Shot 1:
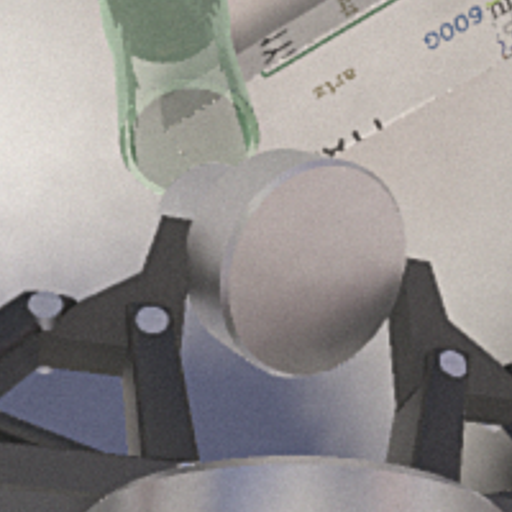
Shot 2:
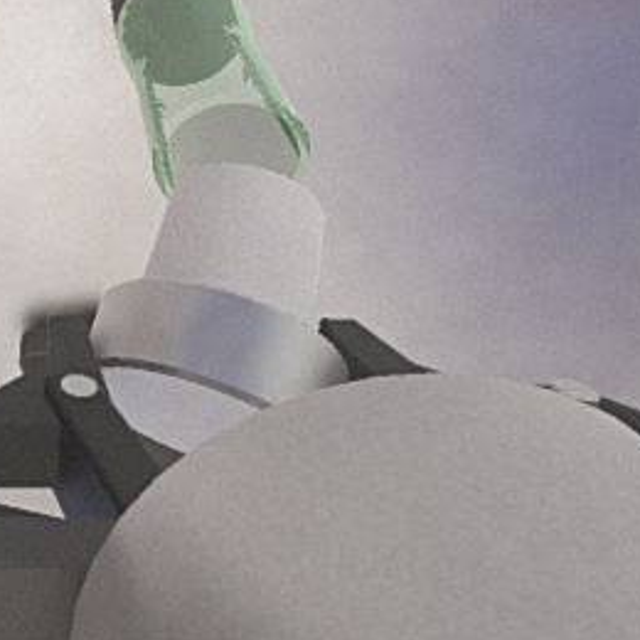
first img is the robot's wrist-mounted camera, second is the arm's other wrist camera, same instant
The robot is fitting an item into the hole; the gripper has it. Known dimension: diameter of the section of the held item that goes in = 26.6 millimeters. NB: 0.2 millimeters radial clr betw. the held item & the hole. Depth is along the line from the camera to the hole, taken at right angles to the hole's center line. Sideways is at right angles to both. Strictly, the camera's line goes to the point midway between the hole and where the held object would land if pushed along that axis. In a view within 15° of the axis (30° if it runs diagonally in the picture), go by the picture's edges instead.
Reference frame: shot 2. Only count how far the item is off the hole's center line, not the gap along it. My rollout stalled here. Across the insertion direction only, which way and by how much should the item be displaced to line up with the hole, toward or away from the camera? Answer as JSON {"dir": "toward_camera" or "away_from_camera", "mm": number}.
{"dir": "away_from_camera", "mm": 5.1}

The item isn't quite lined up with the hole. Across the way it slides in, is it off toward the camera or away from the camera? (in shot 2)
toward

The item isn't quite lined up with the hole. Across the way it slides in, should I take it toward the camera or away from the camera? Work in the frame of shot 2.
away

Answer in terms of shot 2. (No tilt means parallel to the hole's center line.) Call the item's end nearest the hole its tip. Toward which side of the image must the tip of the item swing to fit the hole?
Left

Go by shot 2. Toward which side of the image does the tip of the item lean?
Right

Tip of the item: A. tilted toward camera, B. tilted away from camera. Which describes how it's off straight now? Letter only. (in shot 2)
A

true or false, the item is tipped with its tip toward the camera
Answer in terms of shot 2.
true

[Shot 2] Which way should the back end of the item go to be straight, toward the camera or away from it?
Toward the camera, by 18°.
